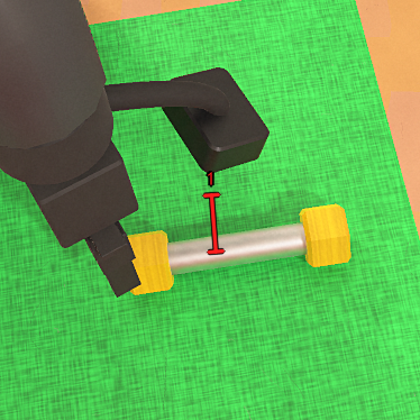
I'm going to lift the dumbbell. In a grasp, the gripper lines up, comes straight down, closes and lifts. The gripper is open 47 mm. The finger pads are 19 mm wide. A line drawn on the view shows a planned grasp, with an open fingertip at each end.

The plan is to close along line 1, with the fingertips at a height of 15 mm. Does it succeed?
No
